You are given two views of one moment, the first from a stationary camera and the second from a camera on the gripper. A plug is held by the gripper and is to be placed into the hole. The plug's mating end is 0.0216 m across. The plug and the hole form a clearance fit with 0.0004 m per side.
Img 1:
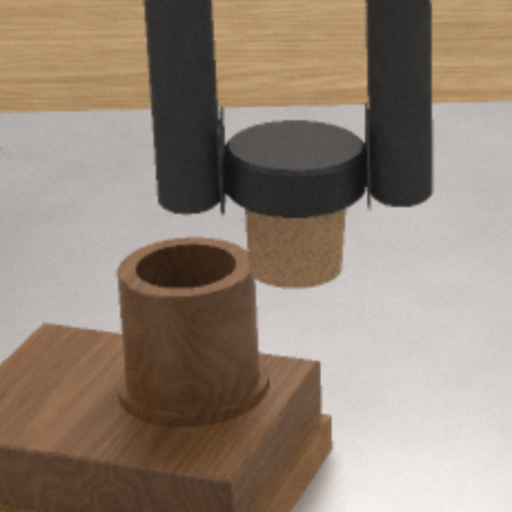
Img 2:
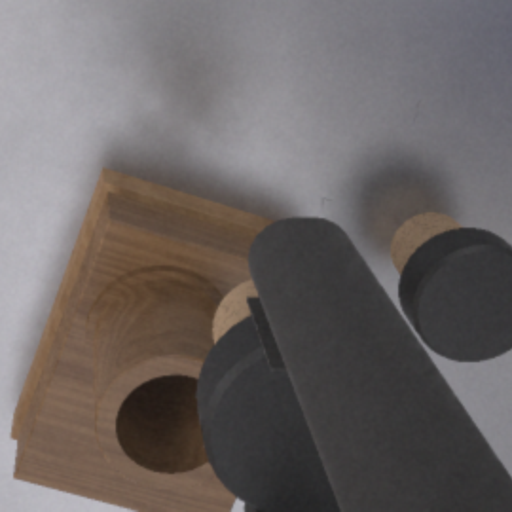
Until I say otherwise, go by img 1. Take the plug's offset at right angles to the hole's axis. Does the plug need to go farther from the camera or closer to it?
Farther from the camera, by 18 mm.

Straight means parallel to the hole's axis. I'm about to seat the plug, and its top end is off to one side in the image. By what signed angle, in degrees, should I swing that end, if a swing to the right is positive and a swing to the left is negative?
-2.3°

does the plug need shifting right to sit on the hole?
no
